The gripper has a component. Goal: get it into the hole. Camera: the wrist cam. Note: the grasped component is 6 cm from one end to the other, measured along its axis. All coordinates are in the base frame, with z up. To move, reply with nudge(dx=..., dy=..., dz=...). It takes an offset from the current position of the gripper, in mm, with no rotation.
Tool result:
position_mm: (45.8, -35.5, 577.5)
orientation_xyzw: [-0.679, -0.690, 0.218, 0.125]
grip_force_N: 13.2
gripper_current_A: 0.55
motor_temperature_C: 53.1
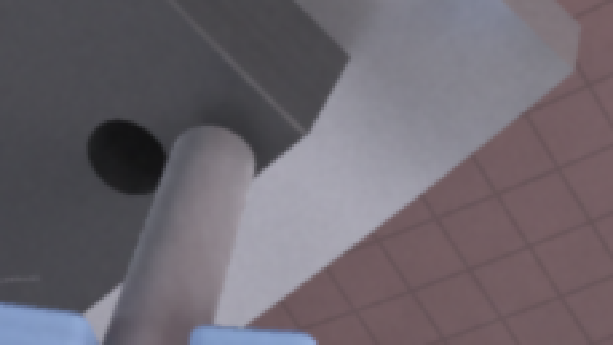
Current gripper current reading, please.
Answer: 0.55 A
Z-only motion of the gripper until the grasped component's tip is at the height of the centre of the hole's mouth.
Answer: nudge(dx=0.0, dy=0.0, dz=-2.3)
